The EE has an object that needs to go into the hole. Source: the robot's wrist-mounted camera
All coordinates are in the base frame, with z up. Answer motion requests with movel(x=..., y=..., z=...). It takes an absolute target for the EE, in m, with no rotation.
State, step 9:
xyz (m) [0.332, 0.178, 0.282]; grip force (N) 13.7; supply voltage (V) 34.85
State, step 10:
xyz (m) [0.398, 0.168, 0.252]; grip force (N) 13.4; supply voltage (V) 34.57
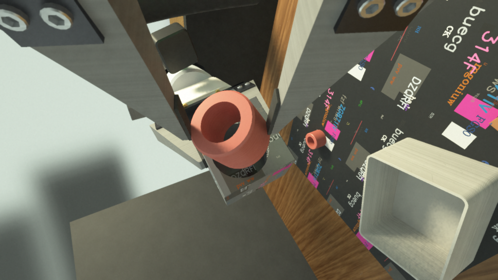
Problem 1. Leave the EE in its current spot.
movel(x=0.398, y=0.168, z=0.252)
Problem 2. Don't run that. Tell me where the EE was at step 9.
[0.332, 0.178, 0.282]
